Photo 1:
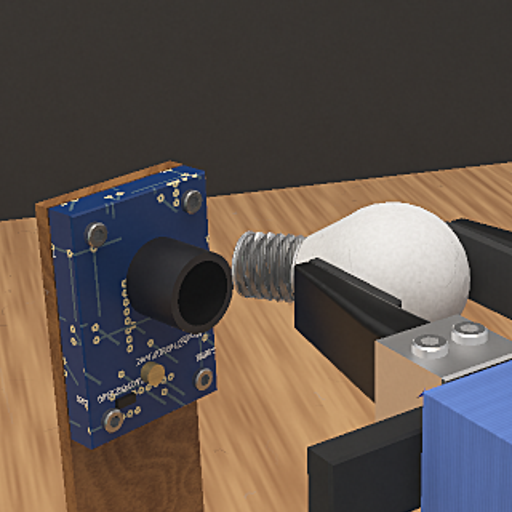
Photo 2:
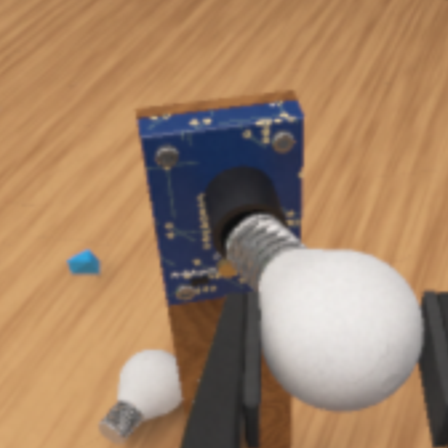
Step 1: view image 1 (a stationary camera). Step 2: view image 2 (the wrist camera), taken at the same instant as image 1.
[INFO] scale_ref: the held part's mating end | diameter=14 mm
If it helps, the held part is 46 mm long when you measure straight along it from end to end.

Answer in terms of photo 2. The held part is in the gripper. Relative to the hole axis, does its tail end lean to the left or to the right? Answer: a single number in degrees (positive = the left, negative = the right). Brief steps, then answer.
Leading end at [253, 241]
30 mm back along its center line: [335, 326]
If it were straight, that would be at [283, 345]
The difference has a component of 55.7 px to the right
At about 5.44 px/mm, that's 55.7 / 5.44 = 10.2 mm
Its tail end leans asin(10.2 / 30) = 20° that way, so its leading end points to the left
So: -20

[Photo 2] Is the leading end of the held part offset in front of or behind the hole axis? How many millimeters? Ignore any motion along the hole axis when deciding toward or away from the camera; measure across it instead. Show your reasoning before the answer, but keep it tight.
Photo 2: leading end at [253, 241], hole at [250, 234]
Photo 1: leading end at [245, 263], hole at [203, 293]
Let g be the gap along the axis, d the offset away from photo 2's camera, and s the offset to the right in photo 2
s ≈ 0.1 mm
In photo 2 it looks 1.5 mm out along the axis: 0.65 g + 0.76 d = 1.5
In photo 1 it looks -8.5 mm across the axis (down is positive): 0.73 d - 0.68 s = -8.5
Solving: g = 15.8 mm, d = -11.6 mm
So: In front, 11.6 mm

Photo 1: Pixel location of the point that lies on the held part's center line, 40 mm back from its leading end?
[433, 283]

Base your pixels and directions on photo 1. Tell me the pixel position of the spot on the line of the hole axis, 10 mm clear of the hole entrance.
[235, 305]

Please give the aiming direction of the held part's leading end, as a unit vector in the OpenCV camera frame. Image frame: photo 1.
[-0.90, -0.09, 0.43]

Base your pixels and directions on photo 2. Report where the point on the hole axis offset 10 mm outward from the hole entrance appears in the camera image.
[258, 262]

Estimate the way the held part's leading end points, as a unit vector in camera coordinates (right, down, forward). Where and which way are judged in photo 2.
[-0.52, -0.60, 0.61]

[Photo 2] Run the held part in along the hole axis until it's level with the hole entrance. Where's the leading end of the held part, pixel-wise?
[239, 196]

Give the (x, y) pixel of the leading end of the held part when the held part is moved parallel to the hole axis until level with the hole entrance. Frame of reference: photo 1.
[193, 246]

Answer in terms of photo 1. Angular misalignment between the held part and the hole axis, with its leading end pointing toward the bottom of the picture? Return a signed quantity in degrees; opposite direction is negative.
12

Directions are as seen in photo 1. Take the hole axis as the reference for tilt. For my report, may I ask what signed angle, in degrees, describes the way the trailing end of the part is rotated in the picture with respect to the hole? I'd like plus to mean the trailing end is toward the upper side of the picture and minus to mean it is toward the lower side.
+12°
